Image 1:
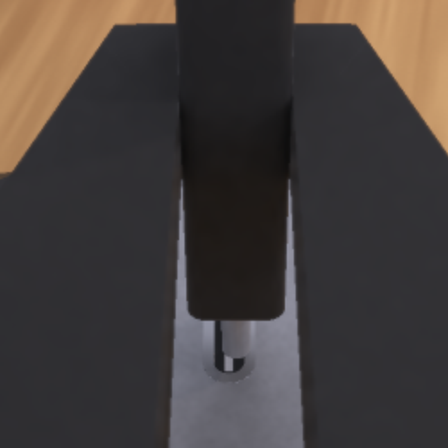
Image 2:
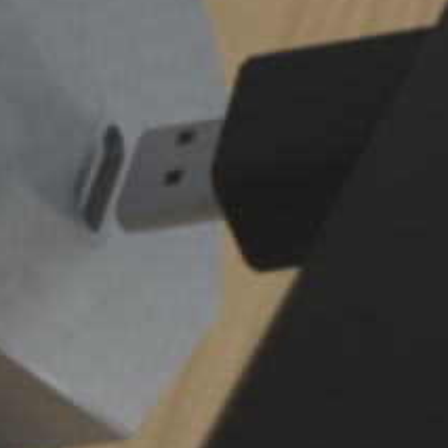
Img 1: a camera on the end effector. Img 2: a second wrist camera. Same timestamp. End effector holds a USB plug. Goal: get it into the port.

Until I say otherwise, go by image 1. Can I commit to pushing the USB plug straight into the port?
No. Shift the USB plug 0.6 mm left. Then guide it straight in.
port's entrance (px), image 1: (229, 335)
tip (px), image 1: (236, 323)
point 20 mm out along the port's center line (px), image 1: (227, 172)
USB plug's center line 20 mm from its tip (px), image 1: (235, 157)
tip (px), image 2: (134, 181)
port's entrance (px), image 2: (103, 176)
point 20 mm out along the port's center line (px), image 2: (427, 125)
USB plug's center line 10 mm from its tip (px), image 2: (294, 155)
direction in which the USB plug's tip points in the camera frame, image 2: [-0.98, 0.16, 0.12]
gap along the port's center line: 1.7 mm
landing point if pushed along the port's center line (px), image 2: (106, 185)
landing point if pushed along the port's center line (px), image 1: (236, 336)
